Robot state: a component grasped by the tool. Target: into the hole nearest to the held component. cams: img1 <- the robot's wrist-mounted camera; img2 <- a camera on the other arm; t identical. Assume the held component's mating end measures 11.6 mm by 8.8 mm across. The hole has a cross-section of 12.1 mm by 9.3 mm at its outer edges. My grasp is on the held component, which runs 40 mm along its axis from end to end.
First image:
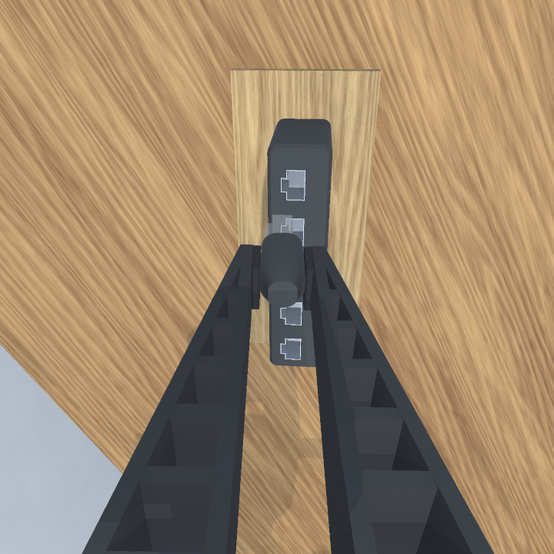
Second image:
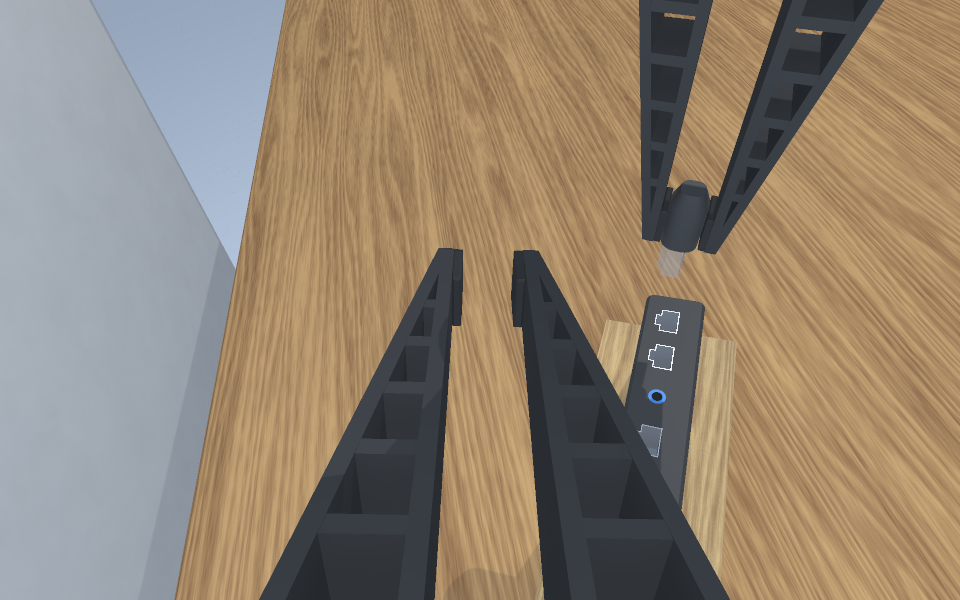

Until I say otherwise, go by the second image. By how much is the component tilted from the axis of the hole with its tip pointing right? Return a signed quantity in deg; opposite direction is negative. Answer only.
-5
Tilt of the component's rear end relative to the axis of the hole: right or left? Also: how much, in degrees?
5 degrees right
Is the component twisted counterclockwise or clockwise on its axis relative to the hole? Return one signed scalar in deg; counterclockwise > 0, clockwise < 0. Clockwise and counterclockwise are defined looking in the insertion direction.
-2
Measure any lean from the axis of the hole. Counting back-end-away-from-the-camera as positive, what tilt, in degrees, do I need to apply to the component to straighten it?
3 degrees
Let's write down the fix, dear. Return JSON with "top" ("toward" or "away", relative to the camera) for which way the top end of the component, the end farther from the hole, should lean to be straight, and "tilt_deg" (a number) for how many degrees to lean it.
{"top": "away", "tilt_deg": 3}
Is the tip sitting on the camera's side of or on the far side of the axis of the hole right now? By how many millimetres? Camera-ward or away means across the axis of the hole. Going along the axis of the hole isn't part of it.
4 mm to the camera's side
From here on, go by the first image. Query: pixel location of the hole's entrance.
(295, 185)
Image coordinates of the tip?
(281, 229)
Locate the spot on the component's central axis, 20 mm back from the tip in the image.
(282, 258)
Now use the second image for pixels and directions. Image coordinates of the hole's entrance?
(669, 321)
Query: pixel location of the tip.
(671, 266)
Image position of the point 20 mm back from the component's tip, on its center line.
(681, 230)
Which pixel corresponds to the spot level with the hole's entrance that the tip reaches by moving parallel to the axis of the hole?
(661, 326)
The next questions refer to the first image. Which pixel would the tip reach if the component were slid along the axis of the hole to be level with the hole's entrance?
(287, 194)
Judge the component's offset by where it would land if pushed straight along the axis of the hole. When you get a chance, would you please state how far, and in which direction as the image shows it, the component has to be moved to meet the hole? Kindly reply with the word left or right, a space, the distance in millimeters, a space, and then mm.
right 3 mm
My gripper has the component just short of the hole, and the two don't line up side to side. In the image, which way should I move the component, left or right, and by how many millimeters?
Right, 3 mm
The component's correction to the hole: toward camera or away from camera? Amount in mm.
Toward camera, 4 mm.
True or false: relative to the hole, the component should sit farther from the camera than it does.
False
